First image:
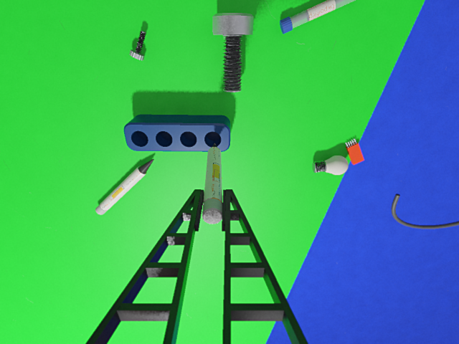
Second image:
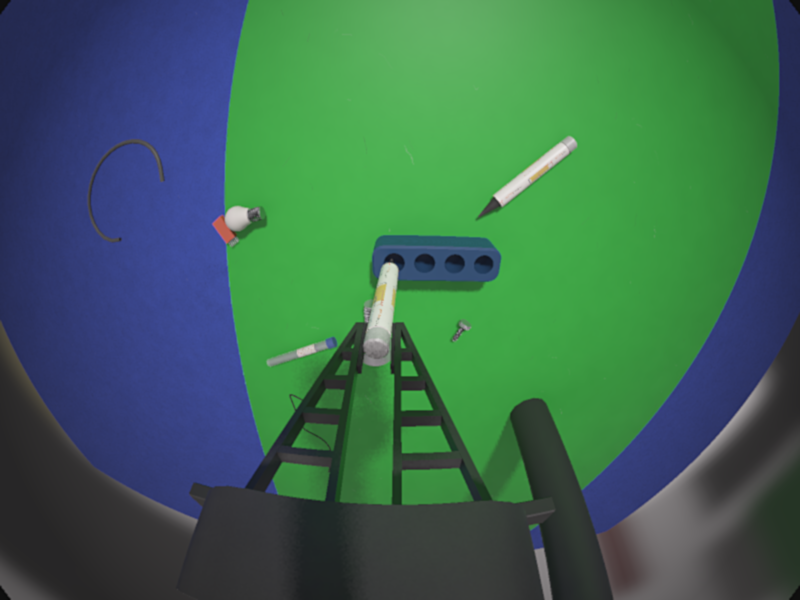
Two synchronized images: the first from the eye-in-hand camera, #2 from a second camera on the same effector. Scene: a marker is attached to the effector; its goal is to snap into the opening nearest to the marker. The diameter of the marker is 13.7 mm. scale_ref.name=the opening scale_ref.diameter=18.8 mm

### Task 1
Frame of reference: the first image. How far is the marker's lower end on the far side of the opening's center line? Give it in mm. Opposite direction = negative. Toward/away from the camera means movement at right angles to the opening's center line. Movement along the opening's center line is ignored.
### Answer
+4

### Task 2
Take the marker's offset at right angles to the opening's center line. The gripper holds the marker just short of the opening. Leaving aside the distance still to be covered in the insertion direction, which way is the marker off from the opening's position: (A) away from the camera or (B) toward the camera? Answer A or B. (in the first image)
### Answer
A

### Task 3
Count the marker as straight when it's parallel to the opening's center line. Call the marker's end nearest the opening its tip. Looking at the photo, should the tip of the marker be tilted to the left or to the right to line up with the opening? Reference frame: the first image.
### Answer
To the right.

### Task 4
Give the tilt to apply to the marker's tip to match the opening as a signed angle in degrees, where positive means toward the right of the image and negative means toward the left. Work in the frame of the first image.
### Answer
+2°

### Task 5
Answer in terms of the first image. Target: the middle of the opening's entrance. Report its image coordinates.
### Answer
x=212, y=139

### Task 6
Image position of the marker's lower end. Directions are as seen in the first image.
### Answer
x=214, y=143

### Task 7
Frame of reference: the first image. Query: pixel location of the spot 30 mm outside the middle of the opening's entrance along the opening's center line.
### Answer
x=210, y=150

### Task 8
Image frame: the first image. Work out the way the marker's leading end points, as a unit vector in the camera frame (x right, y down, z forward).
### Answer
[-0.04, -0.49, 0.87]

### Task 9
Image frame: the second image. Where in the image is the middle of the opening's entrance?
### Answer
x=394, y=263

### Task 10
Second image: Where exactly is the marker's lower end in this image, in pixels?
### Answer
x=391, y=259

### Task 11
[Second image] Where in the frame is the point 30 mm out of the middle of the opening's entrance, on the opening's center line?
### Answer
x=393, y=277

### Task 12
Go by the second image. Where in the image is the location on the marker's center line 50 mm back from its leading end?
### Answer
x=387, y=285

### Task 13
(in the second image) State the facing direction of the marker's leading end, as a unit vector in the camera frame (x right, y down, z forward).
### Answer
[0.04, -0.49, 0.87]

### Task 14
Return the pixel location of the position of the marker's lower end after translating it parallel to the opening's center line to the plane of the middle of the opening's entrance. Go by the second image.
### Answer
x=391, y=258

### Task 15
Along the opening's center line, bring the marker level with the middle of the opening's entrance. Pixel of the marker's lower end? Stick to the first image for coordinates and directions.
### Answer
x=214, y=143
